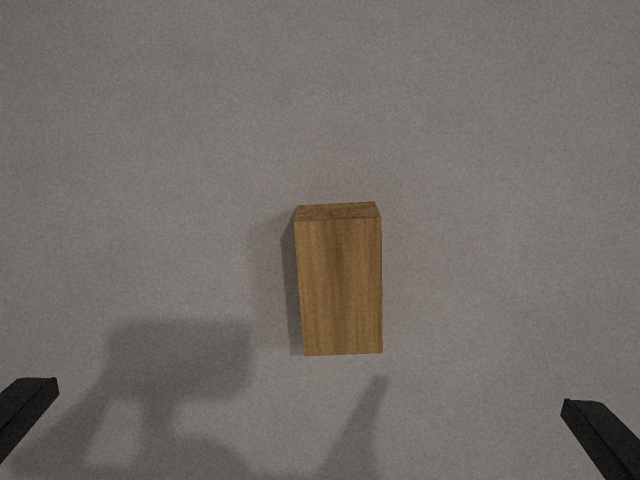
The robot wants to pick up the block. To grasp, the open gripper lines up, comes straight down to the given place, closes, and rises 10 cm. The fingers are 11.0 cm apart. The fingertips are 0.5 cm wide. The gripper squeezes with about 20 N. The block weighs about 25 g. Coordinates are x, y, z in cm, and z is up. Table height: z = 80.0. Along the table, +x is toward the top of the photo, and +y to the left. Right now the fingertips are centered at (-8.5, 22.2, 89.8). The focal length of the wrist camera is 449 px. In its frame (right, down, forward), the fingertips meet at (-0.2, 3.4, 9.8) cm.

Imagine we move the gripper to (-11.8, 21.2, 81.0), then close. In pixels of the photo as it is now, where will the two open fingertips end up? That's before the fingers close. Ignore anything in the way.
(211, 319) and (469, 330)

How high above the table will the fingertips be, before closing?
1.0 cm

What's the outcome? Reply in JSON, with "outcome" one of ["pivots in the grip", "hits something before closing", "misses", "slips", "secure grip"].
{"outcome": "secure grip"}

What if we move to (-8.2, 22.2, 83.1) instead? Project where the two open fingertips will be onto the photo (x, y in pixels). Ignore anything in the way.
(161, 256) and (470, 269)

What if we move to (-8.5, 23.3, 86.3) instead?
(85, 309) and (463, 325)
